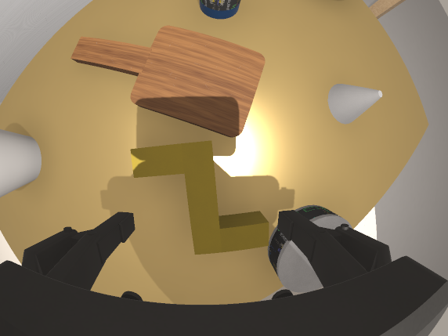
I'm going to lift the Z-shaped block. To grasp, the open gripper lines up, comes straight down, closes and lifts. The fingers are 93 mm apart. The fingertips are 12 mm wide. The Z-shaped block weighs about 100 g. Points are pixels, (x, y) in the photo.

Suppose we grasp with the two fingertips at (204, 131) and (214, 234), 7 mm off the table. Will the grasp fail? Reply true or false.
true
